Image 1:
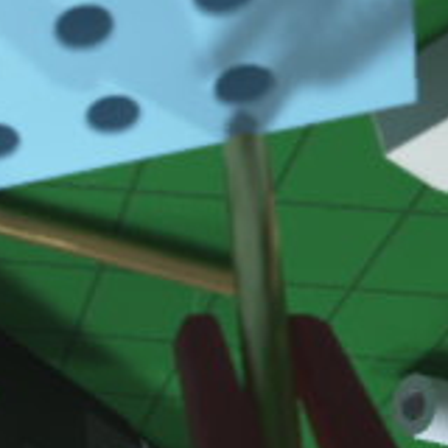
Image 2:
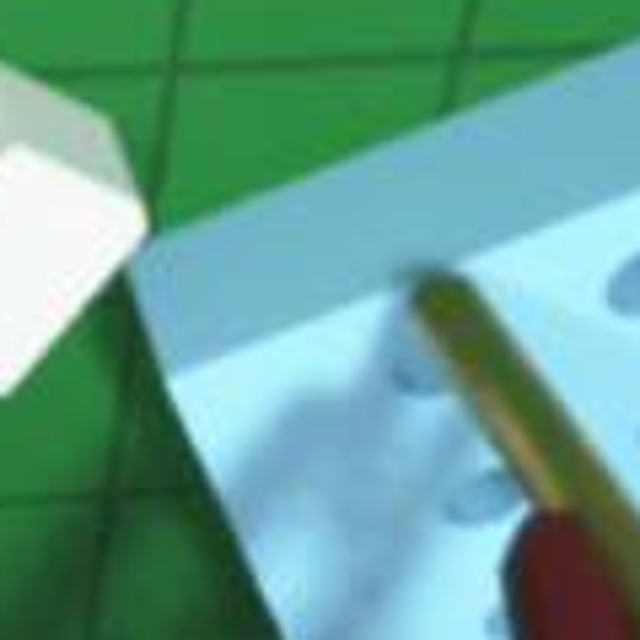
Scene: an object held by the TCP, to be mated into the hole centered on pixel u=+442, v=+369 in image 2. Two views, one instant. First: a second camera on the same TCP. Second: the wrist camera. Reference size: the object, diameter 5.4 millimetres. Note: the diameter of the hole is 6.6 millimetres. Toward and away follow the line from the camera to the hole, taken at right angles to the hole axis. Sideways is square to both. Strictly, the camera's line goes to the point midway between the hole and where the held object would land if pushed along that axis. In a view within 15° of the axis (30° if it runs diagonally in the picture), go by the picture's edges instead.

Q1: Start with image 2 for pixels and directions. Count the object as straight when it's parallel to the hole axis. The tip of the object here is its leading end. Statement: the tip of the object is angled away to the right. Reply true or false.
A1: false
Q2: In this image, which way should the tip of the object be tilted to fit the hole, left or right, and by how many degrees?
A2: Right, 5 degrees
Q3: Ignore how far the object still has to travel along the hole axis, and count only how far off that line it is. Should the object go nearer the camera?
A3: No
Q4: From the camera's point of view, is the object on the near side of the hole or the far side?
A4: The near side.
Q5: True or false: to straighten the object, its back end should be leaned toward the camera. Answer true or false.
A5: false
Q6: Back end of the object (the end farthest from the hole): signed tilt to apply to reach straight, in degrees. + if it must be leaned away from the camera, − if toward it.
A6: 2°
